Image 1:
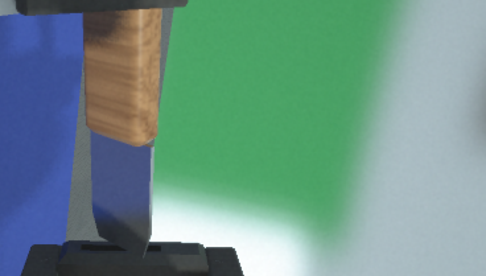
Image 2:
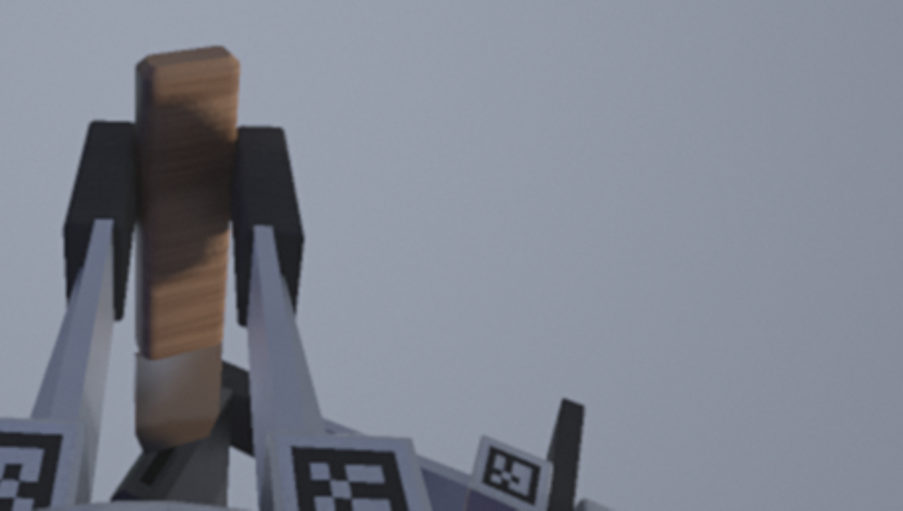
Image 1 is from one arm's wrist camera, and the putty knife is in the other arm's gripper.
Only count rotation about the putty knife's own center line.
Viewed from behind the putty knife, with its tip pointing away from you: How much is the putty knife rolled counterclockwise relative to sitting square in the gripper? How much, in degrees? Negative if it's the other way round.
21
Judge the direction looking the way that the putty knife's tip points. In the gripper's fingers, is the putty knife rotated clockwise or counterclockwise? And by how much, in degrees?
counterclockwise, 21°
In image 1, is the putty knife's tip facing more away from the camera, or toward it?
away
